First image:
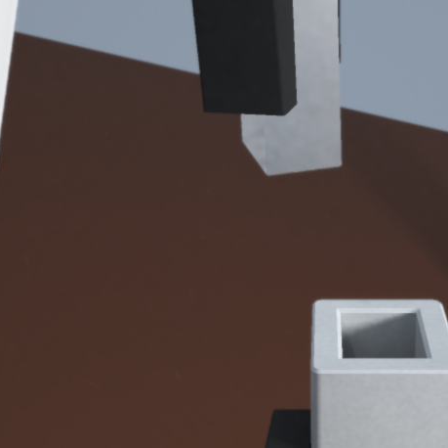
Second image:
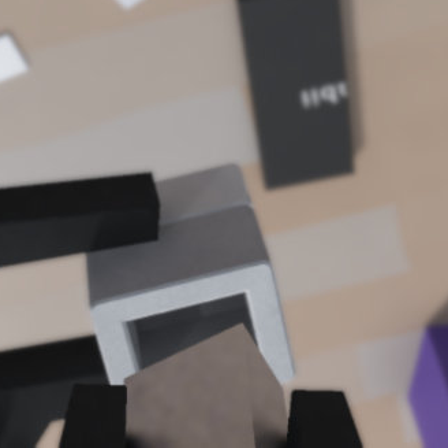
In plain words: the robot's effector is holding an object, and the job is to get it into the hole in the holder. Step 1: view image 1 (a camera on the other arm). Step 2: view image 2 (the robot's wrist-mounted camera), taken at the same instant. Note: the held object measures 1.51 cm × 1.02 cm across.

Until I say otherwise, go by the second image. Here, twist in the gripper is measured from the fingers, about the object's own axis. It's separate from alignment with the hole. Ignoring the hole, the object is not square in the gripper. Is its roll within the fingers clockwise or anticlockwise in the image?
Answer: Anticlockwise
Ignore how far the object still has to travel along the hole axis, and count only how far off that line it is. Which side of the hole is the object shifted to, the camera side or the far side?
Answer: The camera side, 13 mm.
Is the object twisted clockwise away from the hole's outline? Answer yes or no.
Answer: No
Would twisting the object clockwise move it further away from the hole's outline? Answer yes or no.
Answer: No
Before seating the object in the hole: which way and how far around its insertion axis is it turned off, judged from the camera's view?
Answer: counterclockwise 16°
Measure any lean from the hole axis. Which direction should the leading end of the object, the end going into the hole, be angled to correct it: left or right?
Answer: left
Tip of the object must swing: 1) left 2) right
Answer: 1
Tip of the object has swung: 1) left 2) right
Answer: 2
